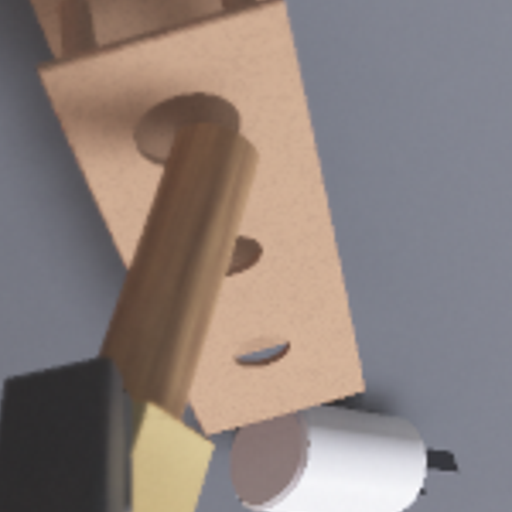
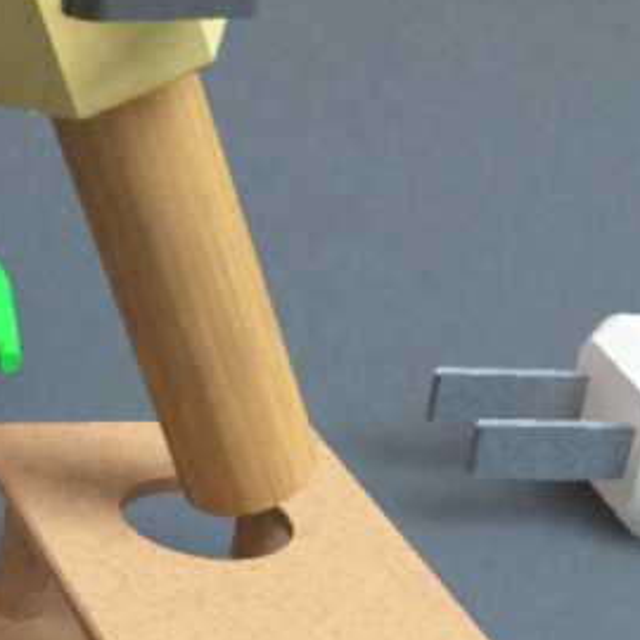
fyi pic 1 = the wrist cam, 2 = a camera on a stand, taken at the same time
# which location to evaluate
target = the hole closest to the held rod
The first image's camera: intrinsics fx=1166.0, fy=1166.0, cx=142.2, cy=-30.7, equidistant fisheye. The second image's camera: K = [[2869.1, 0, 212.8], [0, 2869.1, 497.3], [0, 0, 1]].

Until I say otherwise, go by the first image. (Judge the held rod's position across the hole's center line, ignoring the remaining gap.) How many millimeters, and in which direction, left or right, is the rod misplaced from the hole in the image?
3.3 mm, right
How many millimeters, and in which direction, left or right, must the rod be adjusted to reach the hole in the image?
3.3 mm, left
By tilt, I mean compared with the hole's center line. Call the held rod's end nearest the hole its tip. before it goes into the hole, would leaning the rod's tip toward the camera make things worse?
yes
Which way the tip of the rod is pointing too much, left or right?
It points too much to the right.
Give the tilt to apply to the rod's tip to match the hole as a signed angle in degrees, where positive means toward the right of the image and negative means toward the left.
-27°
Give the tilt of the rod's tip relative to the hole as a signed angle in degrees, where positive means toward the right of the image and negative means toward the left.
+27°
